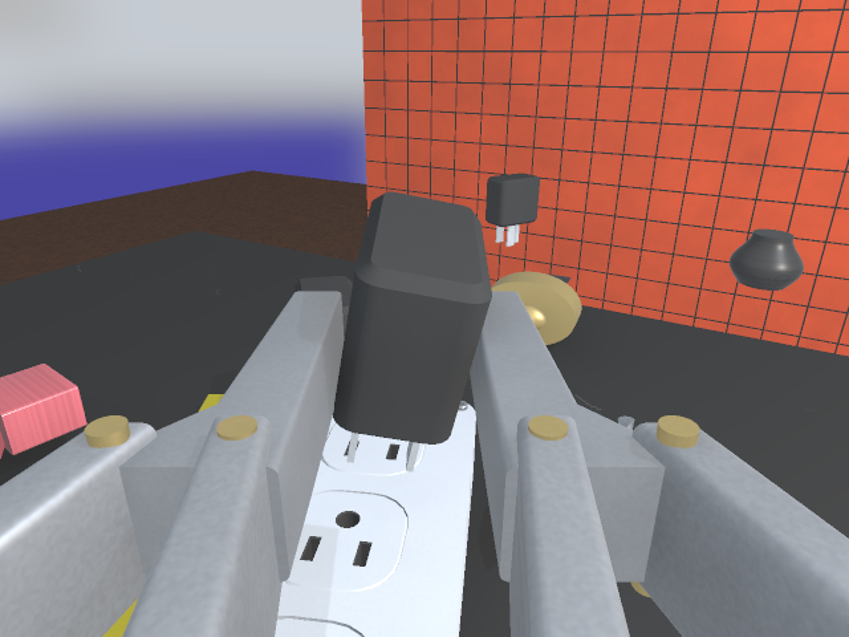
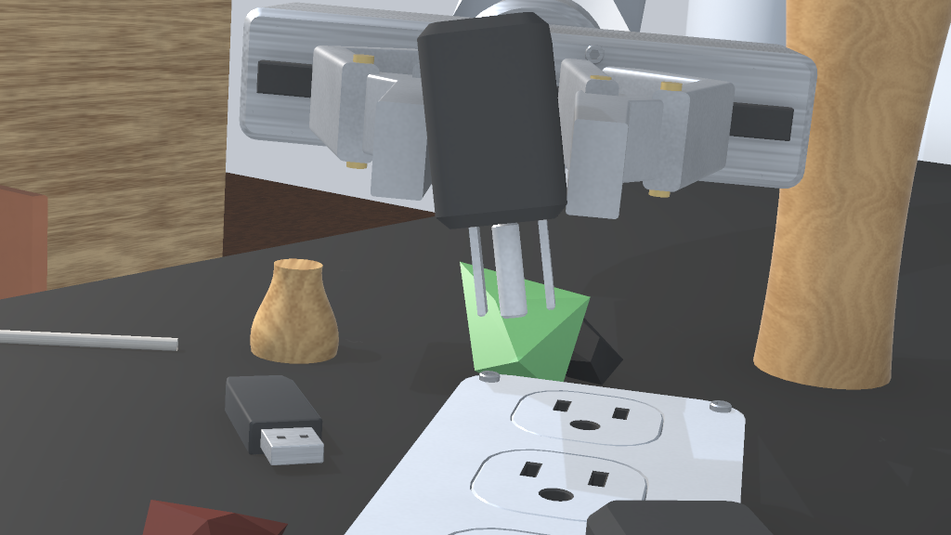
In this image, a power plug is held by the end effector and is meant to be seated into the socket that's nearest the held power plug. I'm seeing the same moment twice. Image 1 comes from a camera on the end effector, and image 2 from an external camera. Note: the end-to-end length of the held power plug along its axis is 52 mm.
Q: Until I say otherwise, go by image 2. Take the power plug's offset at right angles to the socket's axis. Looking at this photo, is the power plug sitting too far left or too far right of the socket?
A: It's sitting too far left.
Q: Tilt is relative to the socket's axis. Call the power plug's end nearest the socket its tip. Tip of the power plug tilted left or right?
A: Right
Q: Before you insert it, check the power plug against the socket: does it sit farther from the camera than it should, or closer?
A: Farther
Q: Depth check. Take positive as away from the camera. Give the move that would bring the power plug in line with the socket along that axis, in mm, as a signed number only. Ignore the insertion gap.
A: -3.1
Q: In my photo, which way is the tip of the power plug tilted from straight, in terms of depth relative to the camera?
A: Toward the camera
